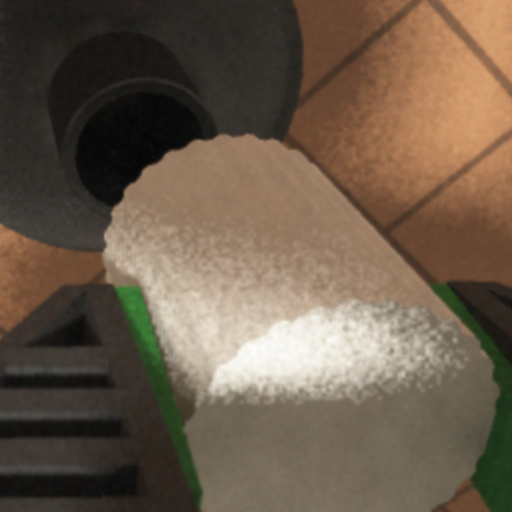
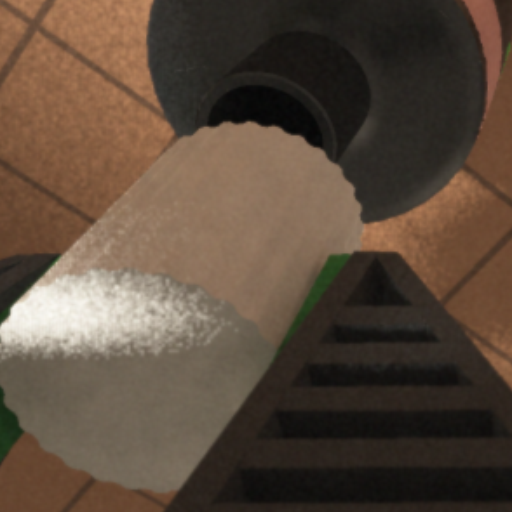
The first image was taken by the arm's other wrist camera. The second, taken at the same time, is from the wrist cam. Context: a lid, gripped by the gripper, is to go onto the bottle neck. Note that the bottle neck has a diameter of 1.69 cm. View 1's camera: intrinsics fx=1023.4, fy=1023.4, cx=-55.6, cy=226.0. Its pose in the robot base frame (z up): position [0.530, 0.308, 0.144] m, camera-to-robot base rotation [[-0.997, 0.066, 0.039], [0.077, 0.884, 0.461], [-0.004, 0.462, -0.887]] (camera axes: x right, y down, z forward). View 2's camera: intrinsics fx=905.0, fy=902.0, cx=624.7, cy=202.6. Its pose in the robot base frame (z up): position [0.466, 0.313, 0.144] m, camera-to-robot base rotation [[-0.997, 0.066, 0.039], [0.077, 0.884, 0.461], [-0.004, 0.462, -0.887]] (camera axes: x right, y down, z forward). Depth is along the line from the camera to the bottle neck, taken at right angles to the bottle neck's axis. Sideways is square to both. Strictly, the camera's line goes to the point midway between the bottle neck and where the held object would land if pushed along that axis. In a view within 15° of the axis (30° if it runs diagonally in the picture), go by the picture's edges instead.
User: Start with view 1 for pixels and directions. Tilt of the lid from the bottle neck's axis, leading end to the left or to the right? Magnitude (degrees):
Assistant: Left, 3 degrees

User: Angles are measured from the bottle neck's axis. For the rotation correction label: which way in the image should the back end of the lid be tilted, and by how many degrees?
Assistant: Left, 3°

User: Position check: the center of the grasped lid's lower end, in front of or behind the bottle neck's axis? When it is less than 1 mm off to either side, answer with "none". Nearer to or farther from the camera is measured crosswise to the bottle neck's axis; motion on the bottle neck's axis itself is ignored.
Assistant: Behind

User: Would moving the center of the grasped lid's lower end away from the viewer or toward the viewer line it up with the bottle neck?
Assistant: Toward
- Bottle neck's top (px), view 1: (140, 153)
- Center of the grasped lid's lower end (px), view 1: (219, 243)
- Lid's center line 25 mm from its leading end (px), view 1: (322, 409)
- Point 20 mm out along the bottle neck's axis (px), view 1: (177, 242)
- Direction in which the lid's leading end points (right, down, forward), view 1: [-0.05, -0.46, 0.89]
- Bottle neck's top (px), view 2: (265, 138)
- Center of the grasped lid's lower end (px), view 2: (257, 218)
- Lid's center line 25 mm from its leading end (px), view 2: (162, 364)
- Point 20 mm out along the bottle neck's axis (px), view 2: (194, 217)
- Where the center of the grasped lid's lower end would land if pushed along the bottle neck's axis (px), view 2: (307, 152)
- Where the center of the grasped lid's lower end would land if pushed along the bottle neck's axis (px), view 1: (183, 169)

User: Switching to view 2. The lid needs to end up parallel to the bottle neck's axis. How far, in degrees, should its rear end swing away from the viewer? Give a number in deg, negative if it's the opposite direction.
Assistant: 3

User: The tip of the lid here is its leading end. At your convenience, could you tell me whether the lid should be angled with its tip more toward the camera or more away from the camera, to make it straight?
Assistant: Toward
